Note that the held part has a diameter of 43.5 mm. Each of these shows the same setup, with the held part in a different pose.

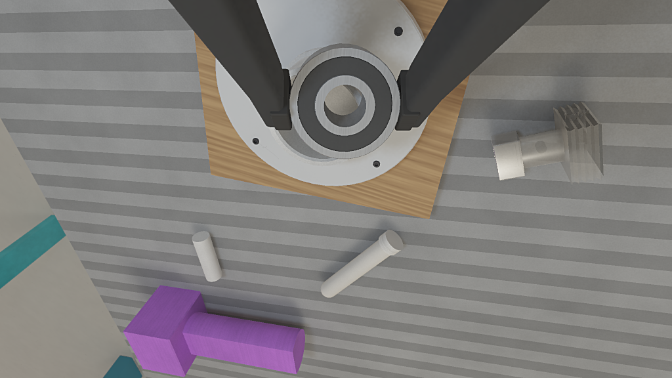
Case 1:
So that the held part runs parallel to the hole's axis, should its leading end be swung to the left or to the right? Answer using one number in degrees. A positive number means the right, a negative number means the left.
+14
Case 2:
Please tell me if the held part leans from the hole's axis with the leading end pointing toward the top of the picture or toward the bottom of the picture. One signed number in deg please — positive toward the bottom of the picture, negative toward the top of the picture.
+10
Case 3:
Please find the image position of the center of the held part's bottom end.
[342, 96]
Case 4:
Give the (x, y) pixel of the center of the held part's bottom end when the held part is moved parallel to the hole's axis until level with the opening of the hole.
[346, 90]

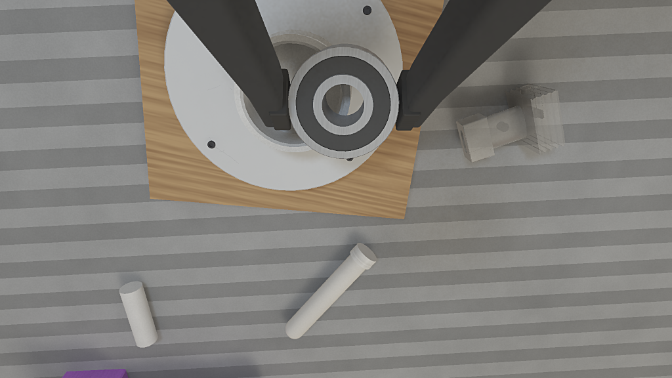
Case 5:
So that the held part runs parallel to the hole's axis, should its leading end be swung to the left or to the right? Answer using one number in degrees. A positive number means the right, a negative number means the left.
-5
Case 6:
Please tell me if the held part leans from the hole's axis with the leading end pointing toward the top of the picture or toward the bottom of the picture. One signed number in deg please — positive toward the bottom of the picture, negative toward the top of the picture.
-1
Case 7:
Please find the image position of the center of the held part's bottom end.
[344, 96]
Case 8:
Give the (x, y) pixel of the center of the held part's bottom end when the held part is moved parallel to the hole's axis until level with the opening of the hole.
[344, 95]

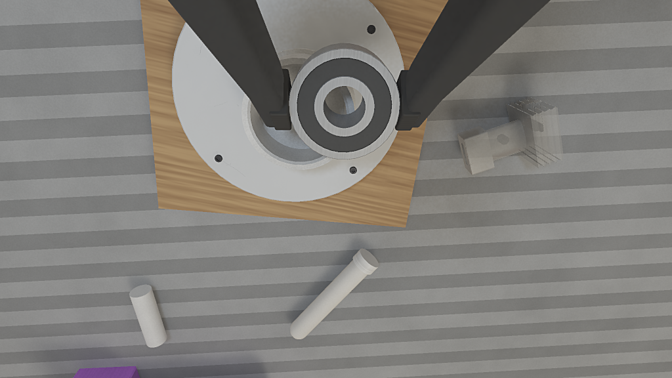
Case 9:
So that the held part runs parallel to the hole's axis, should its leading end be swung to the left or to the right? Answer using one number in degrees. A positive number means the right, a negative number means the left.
-2
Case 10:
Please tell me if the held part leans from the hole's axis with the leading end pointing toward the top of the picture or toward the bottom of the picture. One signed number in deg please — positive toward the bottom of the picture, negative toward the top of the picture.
-2
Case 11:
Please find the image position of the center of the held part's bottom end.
[343, 95]
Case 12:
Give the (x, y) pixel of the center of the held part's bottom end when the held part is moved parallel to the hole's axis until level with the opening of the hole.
[343, 94]

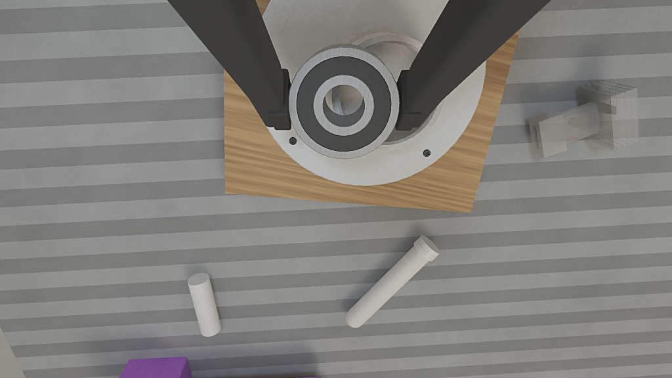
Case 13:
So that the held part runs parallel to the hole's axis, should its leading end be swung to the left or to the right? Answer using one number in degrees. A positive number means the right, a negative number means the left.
-3
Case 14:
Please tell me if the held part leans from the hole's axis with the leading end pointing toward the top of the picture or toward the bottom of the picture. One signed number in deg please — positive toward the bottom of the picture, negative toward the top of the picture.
0
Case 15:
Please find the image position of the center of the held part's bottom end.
[344, 96]
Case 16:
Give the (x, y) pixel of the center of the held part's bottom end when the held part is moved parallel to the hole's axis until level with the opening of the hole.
[343, 95]

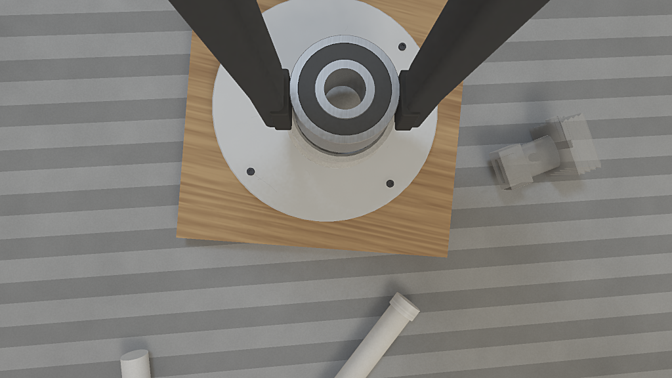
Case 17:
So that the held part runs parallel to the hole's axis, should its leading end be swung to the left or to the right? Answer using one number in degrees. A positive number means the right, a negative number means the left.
-1
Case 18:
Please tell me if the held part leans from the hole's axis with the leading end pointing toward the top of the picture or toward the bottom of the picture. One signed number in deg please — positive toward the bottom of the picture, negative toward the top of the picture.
+5
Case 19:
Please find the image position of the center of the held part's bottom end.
[342, 104]
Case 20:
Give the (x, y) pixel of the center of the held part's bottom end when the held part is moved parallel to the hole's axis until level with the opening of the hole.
[341, 106]
